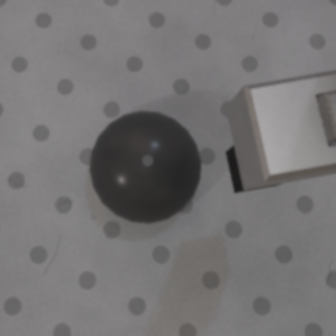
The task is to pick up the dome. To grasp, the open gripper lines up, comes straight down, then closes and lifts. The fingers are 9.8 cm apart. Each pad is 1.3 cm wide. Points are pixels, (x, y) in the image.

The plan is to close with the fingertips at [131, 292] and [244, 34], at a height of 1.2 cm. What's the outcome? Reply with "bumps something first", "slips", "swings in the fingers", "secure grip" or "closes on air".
slips
